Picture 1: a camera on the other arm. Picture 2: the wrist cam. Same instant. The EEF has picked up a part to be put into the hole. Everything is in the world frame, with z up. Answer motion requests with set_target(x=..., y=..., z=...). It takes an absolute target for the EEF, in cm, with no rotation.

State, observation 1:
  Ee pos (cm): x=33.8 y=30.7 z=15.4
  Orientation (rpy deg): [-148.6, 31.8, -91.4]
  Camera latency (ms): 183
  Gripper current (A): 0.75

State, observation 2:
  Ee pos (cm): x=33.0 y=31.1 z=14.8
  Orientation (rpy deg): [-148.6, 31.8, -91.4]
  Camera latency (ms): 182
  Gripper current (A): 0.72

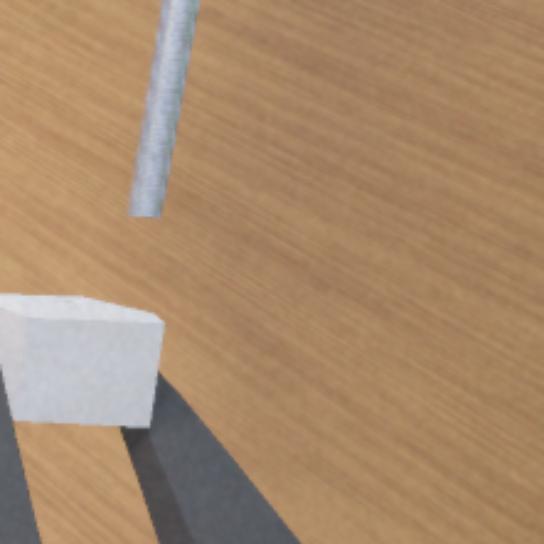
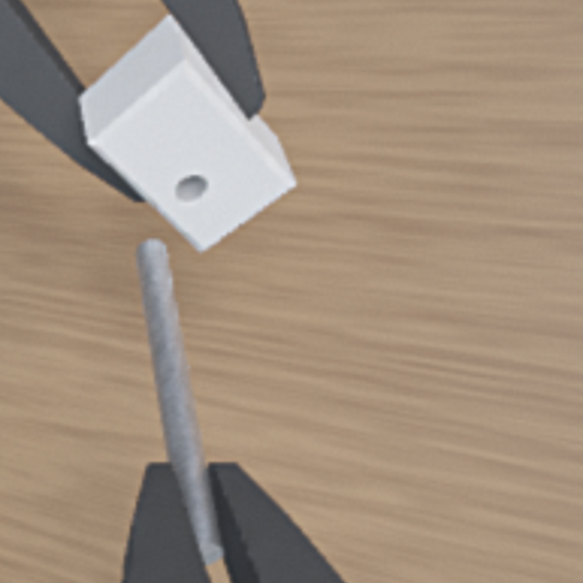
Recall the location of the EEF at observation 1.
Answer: x=33.8 y=30.7 z=15.4
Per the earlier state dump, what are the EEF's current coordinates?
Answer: x=33.0 y=31.1 z=14.8
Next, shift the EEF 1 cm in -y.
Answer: set_target(x=33.0, y=30.1, z=14.8)
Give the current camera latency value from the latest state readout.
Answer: 182 ms
